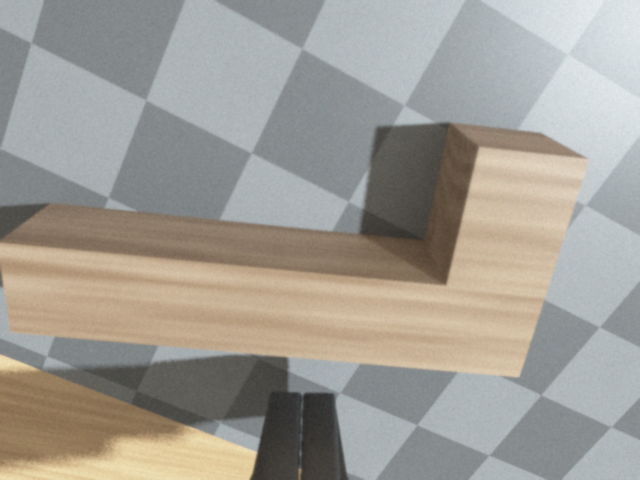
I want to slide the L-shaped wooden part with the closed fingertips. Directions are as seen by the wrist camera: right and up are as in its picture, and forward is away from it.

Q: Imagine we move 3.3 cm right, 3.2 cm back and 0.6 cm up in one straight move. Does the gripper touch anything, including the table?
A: No.

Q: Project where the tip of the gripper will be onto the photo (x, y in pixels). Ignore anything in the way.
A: [447, 447]

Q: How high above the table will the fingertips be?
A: 4.5 cm
